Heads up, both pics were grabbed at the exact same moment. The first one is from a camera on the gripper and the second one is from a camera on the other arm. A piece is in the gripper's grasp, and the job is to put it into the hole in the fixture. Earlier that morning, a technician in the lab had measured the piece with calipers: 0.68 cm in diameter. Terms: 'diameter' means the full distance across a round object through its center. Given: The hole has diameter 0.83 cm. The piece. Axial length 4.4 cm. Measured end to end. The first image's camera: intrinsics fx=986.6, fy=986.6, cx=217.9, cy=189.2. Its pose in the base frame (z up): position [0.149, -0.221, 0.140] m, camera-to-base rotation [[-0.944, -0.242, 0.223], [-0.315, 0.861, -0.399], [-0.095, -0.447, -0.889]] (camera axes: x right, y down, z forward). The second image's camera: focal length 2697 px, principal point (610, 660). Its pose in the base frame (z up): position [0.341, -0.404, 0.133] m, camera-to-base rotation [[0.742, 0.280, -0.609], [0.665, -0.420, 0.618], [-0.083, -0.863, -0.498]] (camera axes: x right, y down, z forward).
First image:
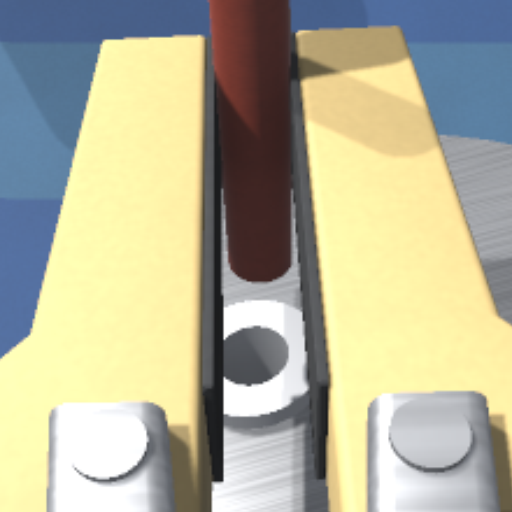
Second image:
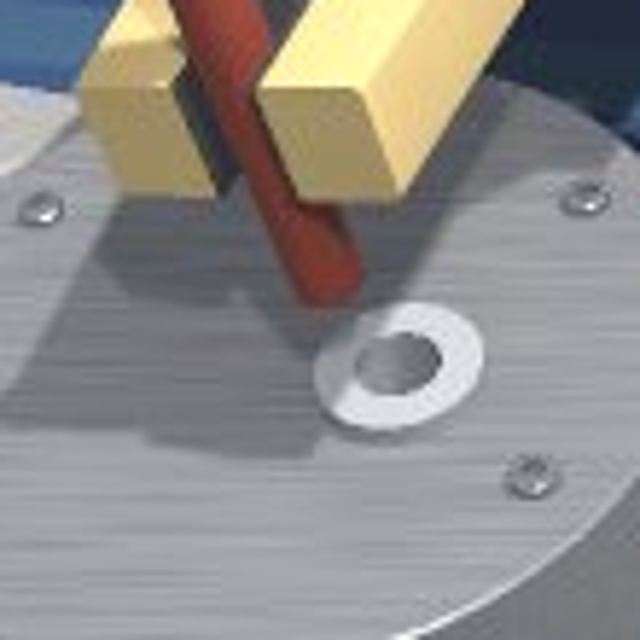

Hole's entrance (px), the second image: (398, 364)
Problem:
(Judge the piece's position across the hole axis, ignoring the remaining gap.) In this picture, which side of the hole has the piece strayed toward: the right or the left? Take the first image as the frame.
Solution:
It has strayed toward the right.
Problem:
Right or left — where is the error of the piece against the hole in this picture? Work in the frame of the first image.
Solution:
Right
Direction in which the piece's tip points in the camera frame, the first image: [0.06, 0.72, 0.69]
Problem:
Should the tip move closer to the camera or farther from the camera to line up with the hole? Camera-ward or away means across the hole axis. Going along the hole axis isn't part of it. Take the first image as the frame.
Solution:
Closer
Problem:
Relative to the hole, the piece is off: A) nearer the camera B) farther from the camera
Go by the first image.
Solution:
B
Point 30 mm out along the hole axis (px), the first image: (201, 153)
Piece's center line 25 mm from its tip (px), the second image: (237, 61)
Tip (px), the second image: (332, 288)
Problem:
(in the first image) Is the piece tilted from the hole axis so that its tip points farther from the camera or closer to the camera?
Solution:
Farther
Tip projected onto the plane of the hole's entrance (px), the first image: (275, 333)
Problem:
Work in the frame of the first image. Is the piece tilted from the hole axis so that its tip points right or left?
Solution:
Left
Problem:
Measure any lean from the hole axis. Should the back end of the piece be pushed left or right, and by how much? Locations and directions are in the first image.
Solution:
Left, 7°
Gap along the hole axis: 11.8 mm
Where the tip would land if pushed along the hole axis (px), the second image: (360, 380)
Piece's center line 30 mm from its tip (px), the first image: (250, 25)
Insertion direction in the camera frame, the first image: [0.18, 0.73, 0.66]
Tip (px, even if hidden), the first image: (260, 263)
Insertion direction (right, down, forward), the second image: [0.14, 0.62, 0.77]
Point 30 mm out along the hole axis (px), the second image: (328, 115)
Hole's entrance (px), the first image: (252, 355)
